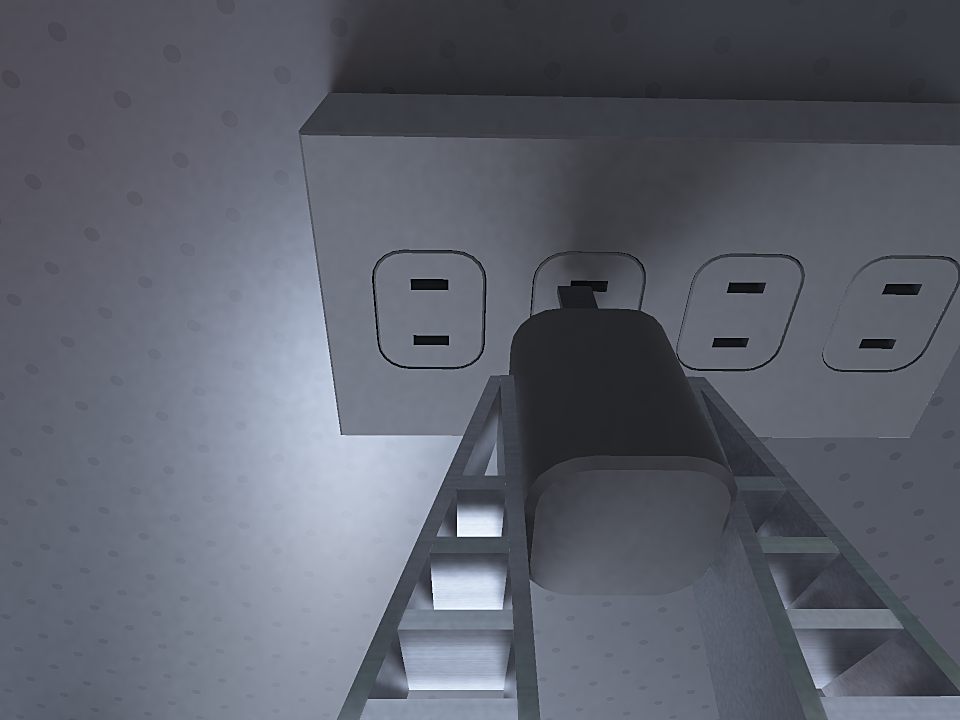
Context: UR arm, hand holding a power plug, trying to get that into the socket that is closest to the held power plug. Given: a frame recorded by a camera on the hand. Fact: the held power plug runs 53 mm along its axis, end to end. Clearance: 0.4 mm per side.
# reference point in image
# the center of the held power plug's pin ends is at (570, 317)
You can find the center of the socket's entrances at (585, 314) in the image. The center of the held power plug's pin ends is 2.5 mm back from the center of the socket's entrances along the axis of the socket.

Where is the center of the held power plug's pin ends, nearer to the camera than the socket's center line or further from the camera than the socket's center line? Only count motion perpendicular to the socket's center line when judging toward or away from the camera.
Nearer
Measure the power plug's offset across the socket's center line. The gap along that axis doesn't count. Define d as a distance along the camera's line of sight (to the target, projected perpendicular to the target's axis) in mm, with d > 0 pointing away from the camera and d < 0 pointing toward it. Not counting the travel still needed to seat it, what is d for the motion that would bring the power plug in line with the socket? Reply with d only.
2
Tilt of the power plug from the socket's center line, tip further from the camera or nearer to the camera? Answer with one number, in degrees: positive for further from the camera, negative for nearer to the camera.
0
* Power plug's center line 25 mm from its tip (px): (590, 397)
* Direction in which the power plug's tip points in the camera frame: [-0.01, -0.57, 0.82]
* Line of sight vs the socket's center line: 32°
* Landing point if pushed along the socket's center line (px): (568, 311)
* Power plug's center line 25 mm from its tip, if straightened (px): (590, 397)
